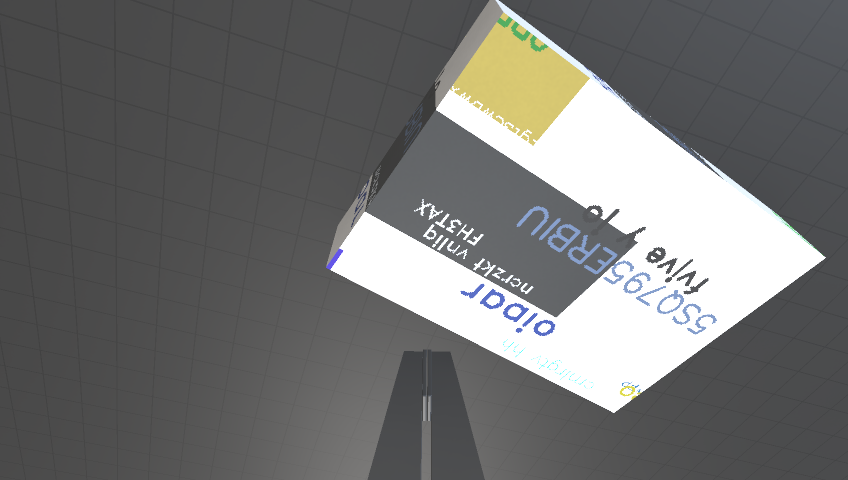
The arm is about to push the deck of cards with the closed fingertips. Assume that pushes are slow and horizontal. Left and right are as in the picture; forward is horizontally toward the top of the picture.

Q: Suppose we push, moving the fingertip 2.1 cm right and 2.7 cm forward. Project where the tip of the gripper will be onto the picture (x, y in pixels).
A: (508, 288)

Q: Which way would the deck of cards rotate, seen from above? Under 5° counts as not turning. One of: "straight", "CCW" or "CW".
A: straight

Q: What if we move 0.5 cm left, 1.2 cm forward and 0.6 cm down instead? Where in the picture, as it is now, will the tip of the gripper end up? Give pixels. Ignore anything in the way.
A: (410, 316)
